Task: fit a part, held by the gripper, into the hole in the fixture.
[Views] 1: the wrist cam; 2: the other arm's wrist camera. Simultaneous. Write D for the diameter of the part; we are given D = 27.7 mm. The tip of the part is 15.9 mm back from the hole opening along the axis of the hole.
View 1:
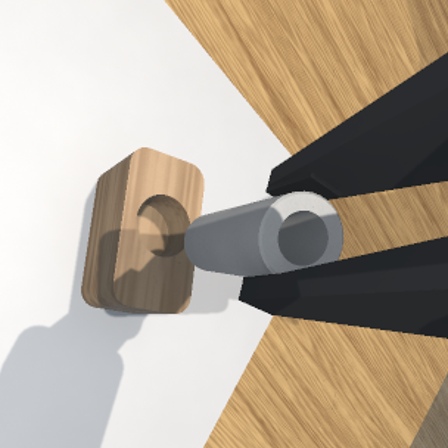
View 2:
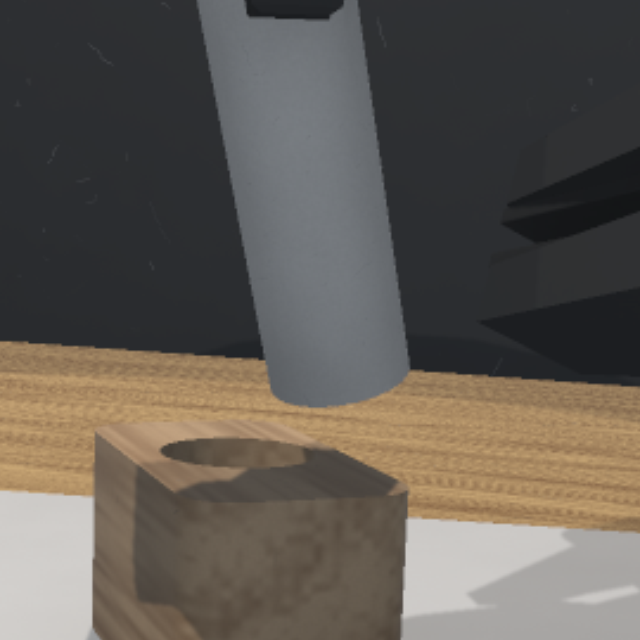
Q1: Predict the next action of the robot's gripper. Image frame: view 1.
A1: Tilt the part's back end 2° toward the top of the picture and 19° to the far side, pivoting on its tip. Move the part 14.2 mm toward the top of the picture and 13.5 mm to the near side. Then slide it straight in.
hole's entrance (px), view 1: (164, 225)
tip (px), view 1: (211, 242)
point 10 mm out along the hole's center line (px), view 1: (174, 222)
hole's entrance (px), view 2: (237, 452)
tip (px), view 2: (339, 376)
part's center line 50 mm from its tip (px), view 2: (298, 128)
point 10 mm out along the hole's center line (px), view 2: (239, 402)
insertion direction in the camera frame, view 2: [-0.03, 0.99, 0.17]
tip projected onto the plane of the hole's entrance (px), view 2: (336, 455)
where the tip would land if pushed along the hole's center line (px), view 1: (193, 246)
